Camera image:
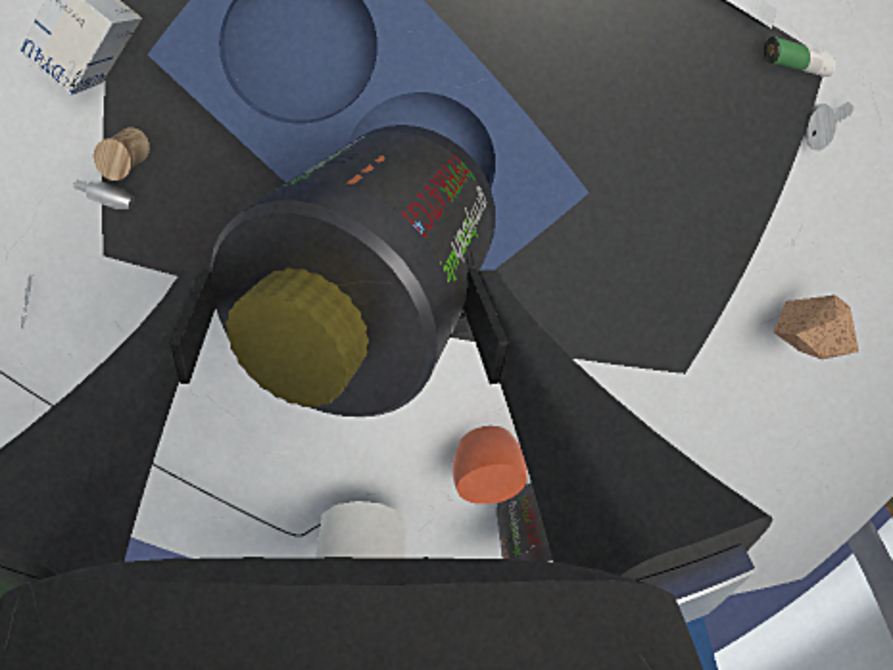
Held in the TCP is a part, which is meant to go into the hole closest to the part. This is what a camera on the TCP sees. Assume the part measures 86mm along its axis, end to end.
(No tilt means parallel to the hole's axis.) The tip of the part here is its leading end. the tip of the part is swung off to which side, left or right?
right

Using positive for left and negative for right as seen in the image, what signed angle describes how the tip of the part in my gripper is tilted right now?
-20°

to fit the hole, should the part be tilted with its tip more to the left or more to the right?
left

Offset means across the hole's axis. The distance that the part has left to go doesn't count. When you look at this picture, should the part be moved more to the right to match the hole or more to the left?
right
